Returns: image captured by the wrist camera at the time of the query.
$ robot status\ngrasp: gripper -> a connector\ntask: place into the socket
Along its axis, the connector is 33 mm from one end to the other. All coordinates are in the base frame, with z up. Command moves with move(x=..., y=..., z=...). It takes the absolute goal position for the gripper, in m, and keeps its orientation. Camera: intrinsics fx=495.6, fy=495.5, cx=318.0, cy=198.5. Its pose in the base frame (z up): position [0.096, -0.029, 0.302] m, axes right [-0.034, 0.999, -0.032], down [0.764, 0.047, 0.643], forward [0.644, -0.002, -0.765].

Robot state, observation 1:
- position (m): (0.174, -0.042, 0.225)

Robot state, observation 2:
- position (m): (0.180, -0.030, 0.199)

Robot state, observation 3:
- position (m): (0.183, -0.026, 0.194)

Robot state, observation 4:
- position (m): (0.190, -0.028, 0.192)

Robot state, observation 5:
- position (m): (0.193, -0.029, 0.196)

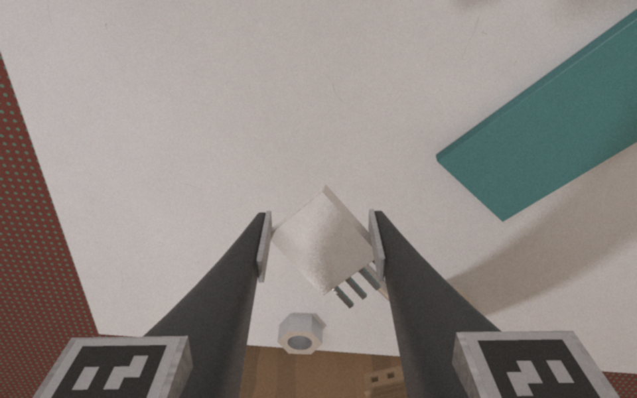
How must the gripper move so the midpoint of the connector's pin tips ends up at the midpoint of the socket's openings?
move(x=0.219, y=-0.018, z=0.205)
